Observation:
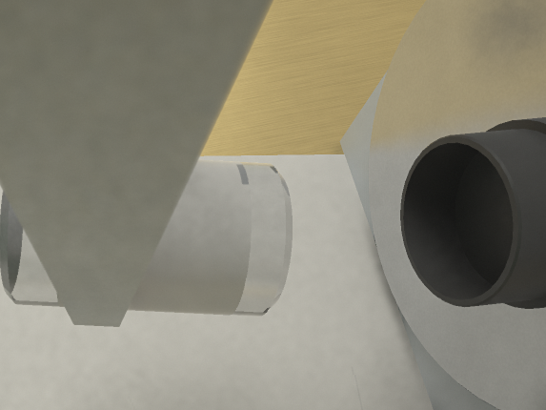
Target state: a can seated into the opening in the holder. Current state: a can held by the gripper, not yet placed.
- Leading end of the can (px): (269, 240)
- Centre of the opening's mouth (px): (450, 222)
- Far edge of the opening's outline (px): (403, 226)
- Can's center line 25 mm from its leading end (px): (158, 235)
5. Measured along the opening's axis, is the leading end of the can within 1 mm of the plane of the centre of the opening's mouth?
No
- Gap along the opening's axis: 0.043 m
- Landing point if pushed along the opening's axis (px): (452, 221)
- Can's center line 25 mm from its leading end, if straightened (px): (159, 251)
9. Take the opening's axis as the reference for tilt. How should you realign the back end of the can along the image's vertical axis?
Tilt it down
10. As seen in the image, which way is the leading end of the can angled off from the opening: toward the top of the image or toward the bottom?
bottom
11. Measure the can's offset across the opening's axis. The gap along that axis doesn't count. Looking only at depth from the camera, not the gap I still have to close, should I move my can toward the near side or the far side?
Toward the far side.
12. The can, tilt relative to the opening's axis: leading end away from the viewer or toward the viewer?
Toward
